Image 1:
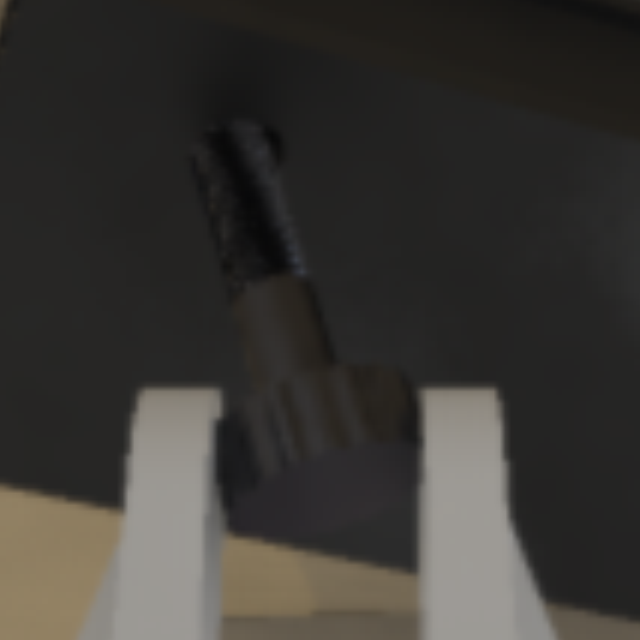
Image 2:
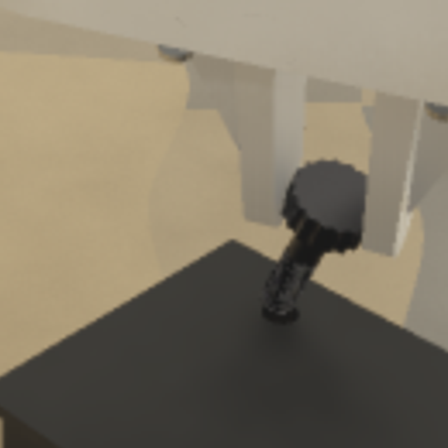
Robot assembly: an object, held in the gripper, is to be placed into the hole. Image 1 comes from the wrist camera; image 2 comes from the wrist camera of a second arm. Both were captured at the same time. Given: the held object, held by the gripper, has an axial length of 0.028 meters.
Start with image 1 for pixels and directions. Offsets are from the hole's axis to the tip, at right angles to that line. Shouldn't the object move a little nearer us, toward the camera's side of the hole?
No

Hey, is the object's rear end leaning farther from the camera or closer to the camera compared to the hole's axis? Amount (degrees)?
farther, 11°

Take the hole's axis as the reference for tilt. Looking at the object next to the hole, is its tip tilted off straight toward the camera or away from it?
Its tip is tilted off toward the camera.

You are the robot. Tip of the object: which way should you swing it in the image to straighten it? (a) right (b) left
a

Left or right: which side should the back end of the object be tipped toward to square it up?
Left
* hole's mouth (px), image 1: [244, 149]
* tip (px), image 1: [225, 141]
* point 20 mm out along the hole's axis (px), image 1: [229, 360]
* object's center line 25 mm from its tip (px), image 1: [318, 445]
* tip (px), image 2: [276, 299]
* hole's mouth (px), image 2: [280, 312]
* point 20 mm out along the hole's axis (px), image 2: [294, 212]
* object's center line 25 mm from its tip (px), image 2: [330, 208]
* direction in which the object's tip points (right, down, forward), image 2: [-0.19, 0.59, 0.79]
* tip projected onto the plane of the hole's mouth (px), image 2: [276, 304]
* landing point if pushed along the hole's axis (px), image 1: [226, 131]

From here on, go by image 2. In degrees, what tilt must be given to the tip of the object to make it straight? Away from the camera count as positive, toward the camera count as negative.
-16°
